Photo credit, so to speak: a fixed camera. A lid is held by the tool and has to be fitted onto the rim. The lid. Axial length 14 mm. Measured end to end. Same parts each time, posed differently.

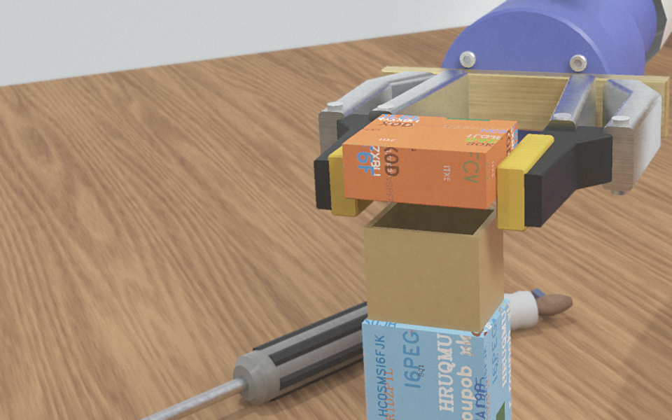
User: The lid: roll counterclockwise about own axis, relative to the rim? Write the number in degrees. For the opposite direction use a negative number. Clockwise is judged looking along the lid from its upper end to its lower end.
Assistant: 0
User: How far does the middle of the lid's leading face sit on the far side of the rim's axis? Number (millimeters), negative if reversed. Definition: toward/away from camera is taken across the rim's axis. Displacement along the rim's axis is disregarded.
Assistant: 0.0
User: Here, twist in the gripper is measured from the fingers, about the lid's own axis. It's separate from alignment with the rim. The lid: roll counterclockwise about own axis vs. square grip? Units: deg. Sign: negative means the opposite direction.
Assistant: 0
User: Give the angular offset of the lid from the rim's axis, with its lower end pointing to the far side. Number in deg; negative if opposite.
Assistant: 0
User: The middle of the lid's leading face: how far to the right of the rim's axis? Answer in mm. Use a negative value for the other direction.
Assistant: 0.0
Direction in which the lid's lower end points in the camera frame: [0.05, 0.94, 0.33]

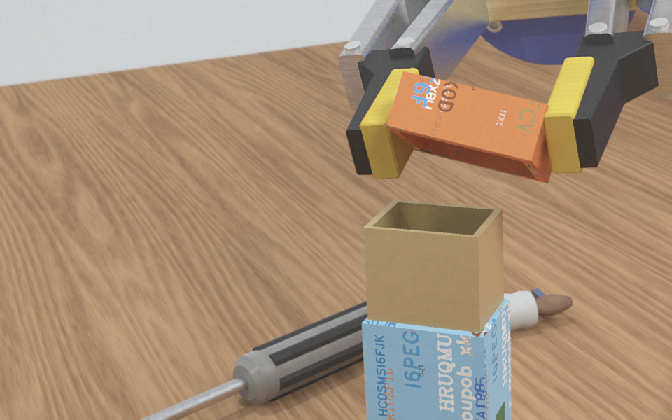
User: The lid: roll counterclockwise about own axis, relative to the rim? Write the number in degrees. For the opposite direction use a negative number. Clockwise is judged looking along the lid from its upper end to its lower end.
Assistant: 2
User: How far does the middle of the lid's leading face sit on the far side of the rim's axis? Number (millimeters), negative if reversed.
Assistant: -2.1
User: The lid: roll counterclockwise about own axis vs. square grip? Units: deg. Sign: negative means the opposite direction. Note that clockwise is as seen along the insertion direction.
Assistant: 6
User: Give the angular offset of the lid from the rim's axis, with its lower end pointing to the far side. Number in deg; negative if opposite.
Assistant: -25
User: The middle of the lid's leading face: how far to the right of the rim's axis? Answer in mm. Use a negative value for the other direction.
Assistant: 9.0
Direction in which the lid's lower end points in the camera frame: [-0.29, 0.96, -0.07]

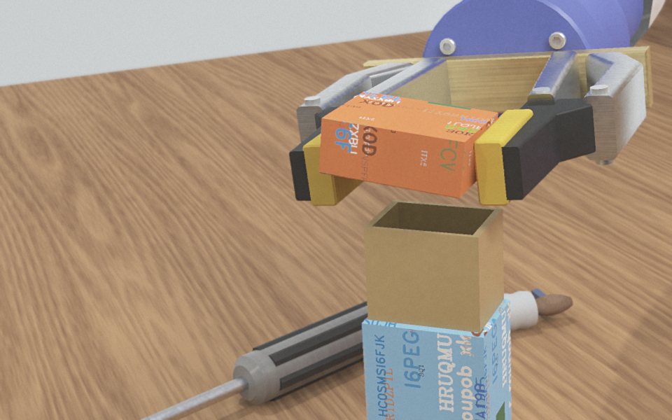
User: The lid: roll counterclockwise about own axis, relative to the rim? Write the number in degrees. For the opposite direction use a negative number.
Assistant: 0
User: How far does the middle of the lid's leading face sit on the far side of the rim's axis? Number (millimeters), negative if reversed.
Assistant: 0.3
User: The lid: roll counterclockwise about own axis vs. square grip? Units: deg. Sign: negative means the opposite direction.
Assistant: 0
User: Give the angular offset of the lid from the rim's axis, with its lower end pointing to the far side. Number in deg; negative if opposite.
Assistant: 1
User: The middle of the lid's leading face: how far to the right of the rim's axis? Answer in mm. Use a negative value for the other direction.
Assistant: -6.1
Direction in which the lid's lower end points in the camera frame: [-0.05, 0.93, 0.35]

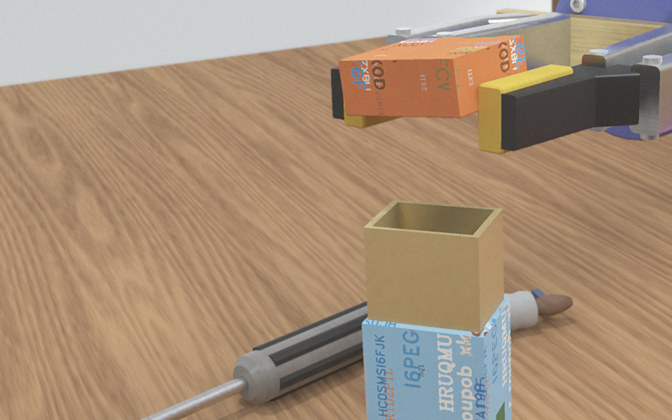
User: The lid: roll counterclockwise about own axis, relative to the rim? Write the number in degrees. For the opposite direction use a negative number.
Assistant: -20
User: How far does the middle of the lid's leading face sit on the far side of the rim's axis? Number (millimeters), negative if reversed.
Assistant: 5.0
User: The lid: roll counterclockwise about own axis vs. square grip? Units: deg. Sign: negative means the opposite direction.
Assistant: 2
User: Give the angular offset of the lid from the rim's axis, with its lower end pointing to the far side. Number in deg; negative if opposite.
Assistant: -4
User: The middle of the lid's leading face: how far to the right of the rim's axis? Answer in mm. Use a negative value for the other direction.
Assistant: 1.6
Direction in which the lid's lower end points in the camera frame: [0.15, 0.96, 0.25]

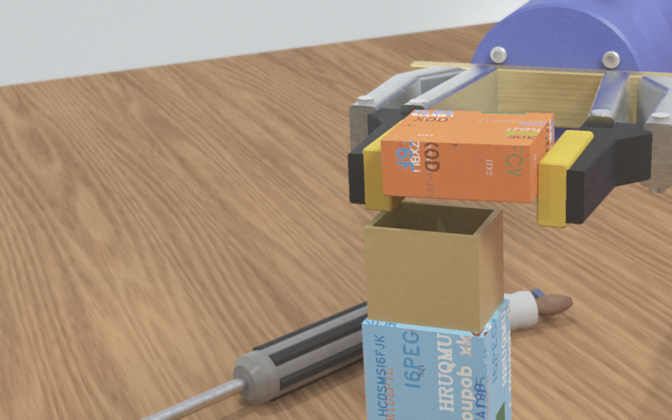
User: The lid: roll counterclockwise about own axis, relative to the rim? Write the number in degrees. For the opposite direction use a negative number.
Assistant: 2
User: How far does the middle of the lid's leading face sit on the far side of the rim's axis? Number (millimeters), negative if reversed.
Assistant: -2.9
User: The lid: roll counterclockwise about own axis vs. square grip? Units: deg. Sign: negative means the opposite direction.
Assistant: 2
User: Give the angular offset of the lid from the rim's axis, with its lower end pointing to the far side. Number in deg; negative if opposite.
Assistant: 0
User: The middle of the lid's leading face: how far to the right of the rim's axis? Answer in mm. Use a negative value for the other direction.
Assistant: 9.2
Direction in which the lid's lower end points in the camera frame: [0.07, 0.94, 0.33]

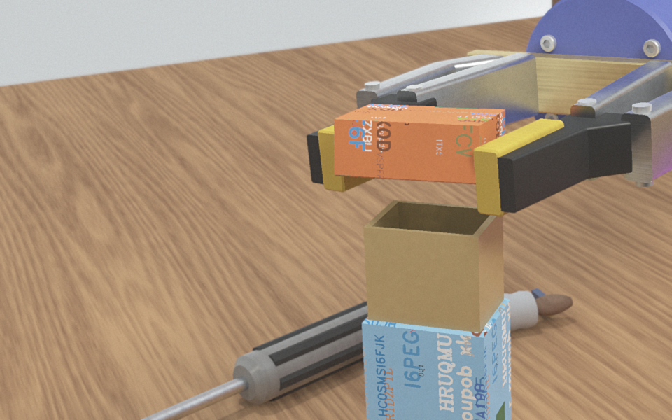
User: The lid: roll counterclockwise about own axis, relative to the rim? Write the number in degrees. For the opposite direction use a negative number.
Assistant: 3
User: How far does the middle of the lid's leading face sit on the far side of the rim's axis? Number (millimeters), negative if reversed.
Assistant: 1.4
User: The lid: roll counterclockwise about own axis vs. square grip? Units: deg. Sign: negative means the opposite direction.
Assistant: 22
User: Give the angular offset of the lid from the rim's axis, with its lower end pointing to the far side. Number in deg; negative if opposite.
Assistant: -7
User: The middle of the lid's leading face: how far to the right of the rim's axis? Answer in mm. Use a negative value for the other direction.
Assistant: -2.7
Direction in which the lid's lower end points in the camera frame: [0.01, 0.98, 0.22]

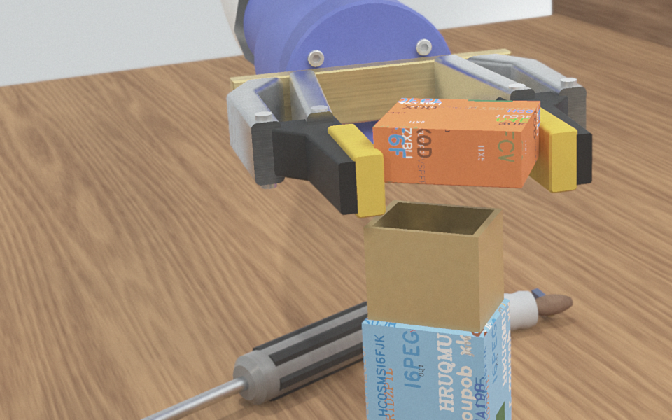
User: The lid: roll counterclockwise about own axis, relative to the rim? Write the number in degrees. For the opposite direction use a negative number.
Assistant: 5
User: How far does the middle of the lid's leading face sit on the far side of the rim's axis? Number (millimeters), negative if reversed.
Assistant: 2.5
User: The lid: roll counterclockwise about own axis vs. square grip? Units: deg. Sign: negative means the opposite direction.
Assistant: -30
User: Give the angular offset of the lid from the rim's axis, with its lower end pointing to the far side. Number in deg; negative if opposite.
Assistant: 0
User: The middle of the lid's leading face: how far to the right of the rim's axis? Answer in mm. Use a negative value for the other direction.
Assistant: 6.7
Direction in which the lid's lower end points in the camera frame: [0.05, 0.94, 0.33]

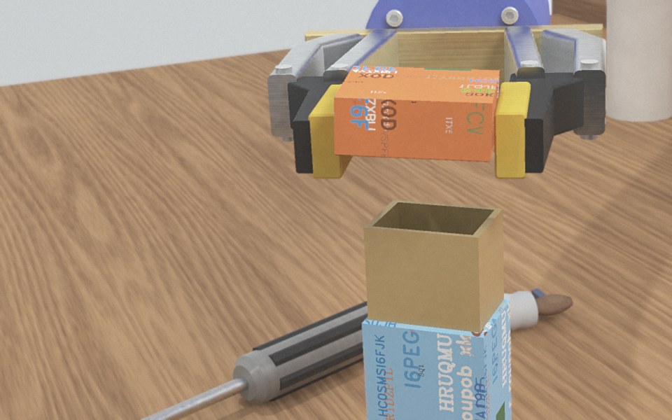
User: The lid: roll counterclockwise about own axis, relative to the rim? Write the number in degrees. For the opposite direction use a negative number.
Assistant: 12
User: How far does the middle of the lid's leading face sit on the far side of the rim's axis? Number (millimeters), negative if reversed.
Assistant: -8.5
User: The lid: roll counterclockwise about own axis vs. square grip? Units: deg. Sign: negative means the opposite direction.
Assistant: 0
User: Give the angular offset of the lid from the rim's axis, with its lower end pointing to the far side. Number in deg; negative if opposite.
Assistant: 2
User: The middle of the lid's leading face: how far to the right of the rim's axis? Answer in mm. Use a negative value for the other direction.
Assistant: -3.0
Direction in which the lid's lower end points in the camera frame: [0.01, 0.93, 0.36]
